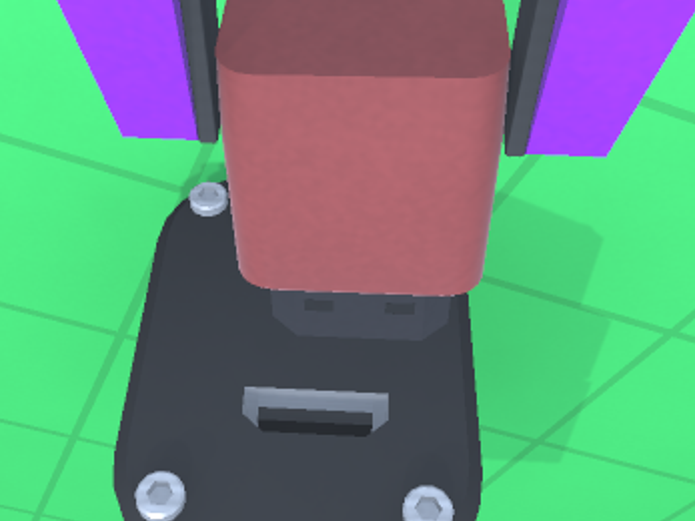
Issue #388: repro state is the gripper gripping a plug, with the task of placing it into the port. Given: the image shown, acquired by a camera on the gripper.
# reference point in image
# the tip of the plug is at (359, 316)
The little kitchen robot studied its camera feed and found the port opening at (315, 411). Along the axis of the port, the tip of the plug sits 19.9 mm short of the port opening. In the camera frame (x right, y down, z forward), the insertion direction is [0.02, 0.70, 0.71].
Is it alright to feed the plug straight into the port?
No. Move the plug 3.6 mm to the left and 2.4 mm away from the viewer. Then push it straight in.

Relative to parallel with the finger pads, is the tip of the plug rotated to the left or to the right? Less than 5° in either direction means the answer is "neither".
neither
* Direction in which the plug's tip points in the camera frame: [0.05, 0.72, 0.69]
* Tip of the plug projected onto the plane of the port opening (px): (351, 436)
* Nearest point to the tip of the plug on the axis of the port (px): (316, 290)
